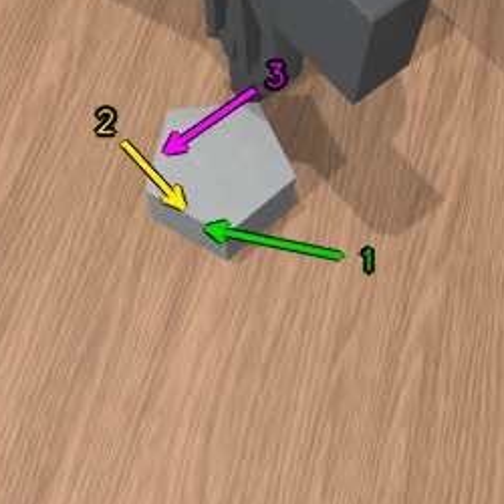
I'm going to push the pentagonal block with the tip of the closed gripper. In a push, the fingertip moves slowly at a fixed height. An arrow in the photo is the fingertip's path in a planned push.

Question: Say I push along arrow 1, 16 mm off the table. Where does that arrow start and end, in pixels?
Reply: From [339, 255] to [208, 228]

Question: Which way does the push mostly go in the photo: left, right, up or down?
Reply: left

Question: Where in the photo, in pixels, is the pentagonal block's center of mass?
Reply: [219, 177]

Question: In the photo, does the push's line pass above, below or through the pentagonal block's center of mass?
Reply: Below it

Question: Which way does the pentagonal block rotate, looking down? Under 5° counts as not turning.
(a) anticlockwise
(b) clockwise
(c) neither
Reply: b
